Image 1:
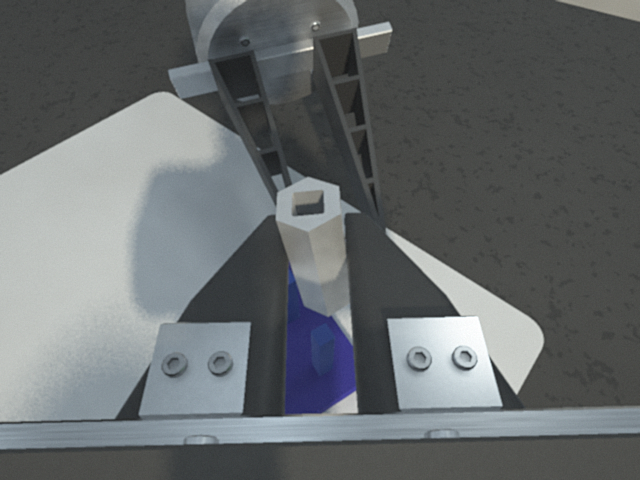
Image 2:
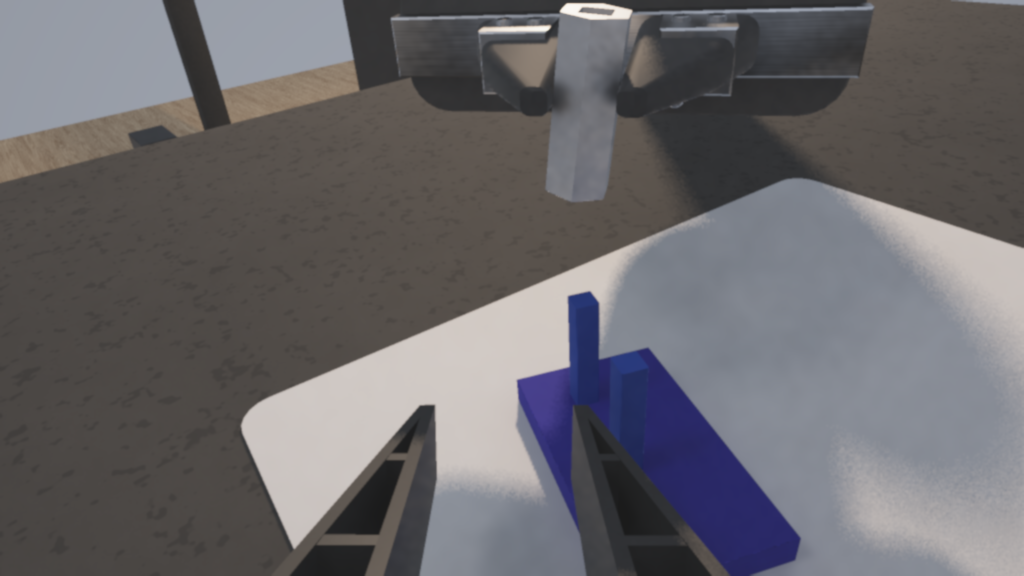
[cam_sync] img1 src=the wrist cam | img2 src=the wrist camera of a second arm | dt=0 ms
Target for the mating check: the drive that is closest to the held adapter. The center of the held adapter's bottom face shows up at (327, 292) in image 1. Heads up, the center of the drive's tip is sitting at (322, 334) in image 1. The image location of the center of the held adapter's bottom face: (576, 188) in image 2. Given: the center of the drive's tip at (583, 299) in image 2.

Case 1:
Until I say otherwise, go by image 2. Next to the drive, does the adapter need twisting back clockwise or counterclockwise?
counterclockwise

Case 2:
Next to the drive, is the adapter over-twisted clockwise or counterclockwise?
clockwise

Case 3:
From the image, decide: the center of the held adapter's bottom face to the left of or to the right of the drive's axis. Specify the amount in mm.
1.2 mm left

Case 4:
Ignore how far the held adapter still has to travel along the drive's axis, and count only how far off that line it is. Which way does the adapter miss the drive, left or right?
left

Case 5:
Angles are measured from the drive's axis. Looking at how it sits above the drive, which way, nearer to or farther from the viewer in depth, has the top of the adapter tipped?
Toward the viewer

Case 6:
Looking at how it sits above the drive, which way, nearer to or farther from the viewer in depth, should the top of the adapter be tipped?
Away from the viewer

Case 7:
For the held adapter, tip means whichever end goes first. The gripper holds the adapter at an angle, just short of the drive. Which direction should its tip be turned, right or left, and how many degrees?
Right, 6.6 degrees

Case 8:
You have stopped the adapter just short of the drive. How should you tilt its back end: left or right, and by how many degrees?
Left, 6.6°

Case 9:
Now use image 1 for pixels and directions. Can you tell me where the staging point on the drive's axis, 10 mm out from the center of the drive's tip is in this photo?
(322, 322)

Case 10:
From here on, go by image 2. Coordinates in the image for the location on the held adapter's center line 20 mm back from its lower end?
(586, 102)

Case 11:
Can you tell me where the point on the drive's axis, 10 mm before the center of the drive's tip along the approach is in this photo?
(582, 265)

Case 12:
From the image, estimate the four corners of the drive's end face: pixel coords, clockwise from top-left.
(567, 295), (590, 290), (600, 303), (576, 308)

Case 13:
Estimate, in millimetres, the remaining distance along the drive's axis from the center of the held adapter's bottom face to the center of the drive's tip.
30.1 mm

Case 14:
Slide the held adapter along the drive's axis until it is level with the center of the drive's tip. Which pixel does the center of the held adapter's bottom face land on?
(578, 298)

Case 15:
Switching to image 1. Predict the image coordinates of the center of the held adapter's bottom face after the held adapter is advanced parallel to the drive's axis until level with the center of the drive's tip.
(326, 334)
